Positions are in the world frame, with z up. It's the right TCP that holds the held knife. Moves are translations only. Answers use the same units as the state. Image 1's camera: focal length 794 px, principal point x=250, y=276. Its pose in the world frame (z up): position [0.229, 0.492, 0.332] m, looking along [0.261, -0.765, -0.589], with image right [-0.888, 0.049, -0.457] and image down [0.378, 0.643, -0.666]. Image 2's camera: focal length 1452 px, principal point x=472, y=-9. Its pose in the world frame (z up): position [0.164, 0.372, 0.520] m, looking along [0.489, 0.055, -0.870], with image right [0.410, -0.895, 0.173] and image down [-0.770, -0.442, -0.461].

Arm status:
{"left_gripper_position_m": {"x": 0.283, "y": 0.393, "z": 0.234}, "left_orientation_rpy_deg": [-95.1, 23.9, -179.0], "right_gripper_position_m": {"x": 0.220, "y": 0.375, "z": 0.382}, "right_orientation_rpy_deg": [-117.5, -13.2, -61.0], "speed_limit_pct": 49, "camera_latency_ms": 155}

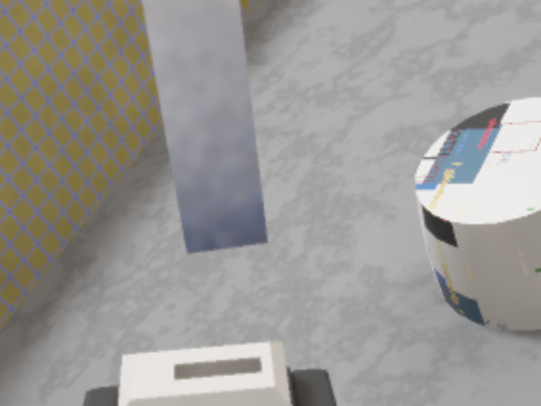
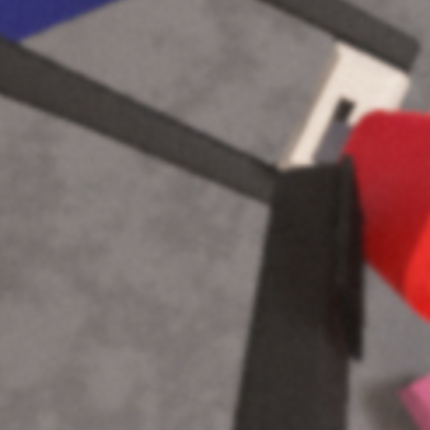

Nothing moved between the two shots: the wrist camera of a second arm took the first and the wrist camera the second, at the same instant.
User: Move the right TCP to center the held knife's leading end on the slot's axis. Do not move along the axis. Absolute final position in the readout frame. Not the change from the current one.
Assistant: {"x": 0.223, "y": 0.376, "z": 0.383}
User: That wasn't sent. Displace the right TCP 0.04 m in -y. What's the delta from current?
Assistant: {"x": 0.000, "y": -0.040, "z": 0.000}
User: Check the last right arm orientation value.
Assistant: [-117.5, -13.2, -61.0]
